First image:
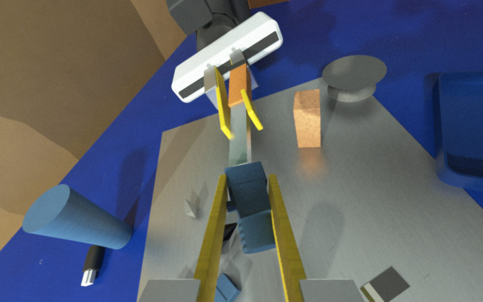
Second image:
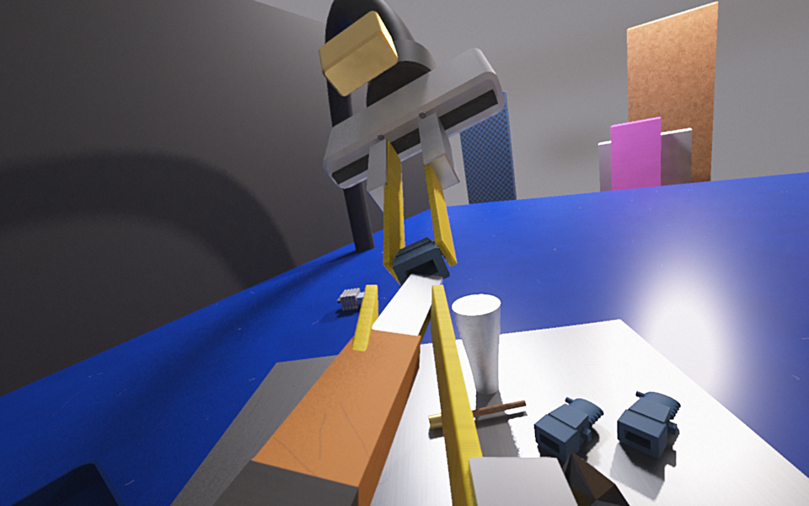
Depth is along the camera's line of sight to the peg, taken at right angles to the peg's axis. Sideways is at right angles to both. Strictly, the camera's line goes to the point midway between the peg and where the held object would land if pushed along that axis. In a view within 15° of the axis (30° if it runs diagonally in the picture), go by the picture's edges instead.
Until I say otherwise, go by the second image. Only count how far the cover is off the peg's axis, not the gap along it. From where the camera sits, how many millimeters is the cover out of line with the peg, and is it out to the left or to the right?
4 mm, to the left
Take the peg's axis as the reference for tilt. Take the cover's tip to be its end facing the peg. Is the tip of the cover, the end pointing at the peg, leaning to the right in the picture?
Yes
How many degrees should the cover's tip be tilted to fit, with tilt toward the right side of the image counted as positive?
-12°
